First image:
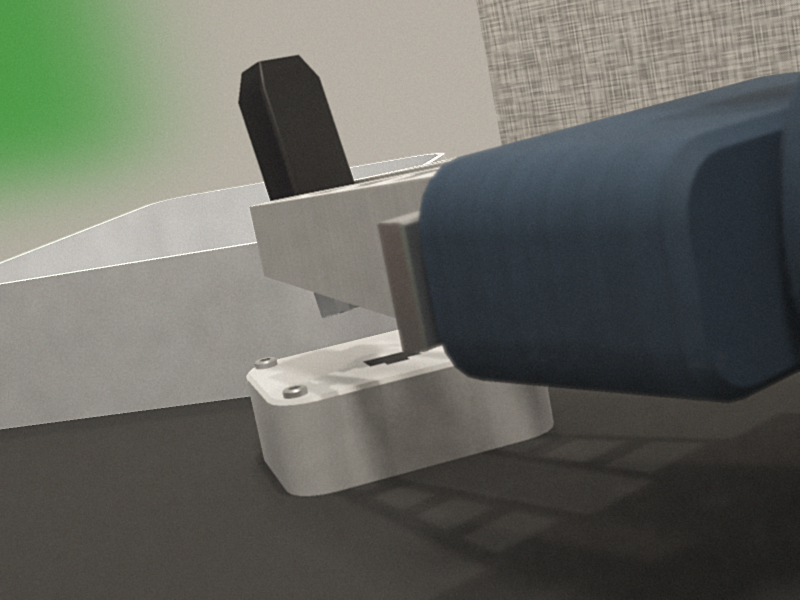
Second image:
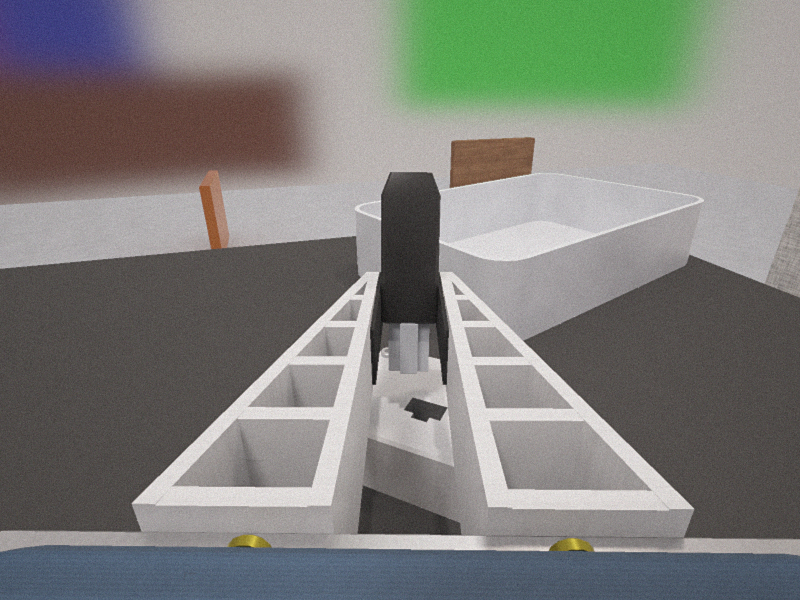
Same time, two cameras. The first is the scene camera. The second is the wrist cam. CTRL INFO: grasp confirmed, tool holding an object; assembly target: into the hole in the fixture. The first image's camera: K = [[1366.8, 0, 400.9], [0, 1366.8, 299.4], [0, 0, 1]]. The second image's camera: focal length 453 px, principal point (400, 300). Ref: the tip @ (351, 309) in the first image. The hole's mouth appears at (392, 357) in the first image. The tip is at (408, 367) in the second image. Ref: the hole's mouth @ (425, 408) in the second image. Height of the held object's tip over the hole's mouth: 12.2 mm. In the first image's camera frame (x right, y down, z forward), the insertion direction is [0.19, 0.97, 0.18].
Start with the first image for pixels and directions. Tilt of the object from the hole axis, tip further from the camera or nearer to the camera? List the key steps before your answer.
If it were straight, the object would be seen about 80° from end-on
It's seen about 91° from end-on
Its tail end leans 91 - 80 = 11° further from the camera, so its tip points nearer to the camera
Final answer: nearer
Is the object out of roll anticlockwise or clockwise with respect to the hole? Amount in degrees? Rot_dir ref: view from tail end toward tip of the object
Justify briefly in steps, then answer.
Across its tip, its midline runs from (330, 316) to (372, 303)
Matched to the hole, that would run from (326, 317) to (376, 301)
So it's rolled about 24° anticlockwise
Final answer: anticlockwise, 24 degrees
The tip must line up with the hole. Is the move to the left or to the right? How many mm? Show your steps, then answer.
Tip at (351, 309), hole at (392, 357)
Gap along the axis ≈ 12.2 mm
Pushed straight in, it lands at (362, 363)
Its miss has a component of 30.3 px to the left
Scale that way ≈ 4.59 px/mm
Offset = 30.3 / 4.59 = 6.6 mm
Final answer: right, 6.6 mm
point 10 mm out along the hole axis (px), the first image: (383, 313)
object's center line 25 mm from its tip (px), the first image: (315, 199)
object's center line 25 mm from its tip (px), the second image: (409, 285)
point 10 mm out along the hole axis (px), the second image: (426, 381)
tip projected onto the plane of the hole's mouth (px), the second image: (408, 400)
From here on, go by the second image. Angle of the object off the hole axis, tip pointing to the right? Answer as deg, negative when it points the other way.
-1
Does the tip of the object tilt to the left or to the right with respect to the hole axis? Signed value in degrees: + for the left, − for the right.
1
